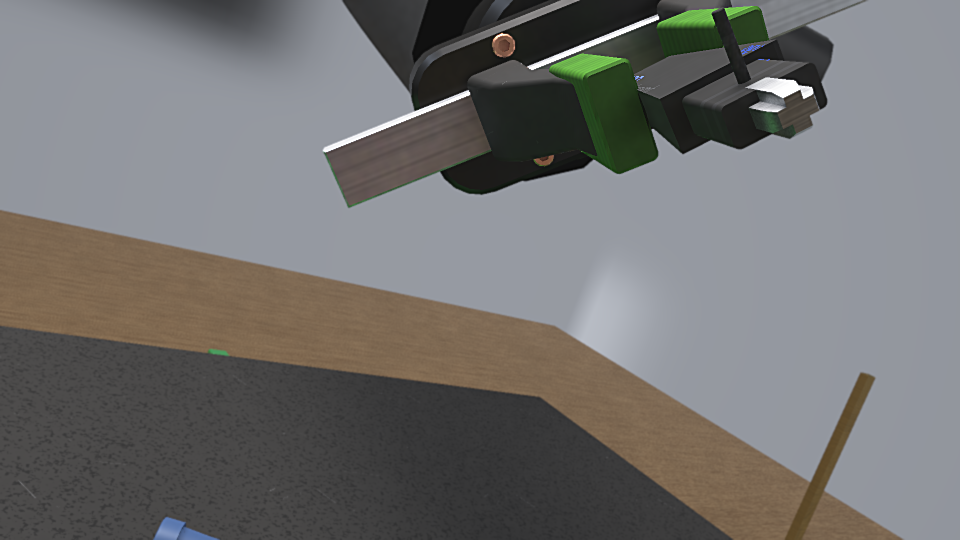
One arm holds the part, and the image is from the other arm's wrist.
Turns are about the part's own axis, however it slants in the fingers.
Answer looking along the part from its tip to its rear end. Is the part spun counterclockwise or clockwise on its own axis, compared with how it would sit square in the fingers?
counterclockwise
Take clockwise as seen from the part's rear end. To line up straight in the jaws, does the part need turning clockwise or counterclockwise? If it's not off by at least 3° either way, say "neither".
counterclockwise
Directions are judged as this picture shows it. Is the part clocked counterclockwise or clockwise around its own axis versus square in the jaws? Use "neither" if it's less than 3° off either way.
counterclockwise
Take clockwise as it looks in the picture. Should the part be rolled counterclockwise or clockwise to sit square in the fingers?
clockwise
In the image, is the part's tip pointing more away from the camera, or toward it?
toward
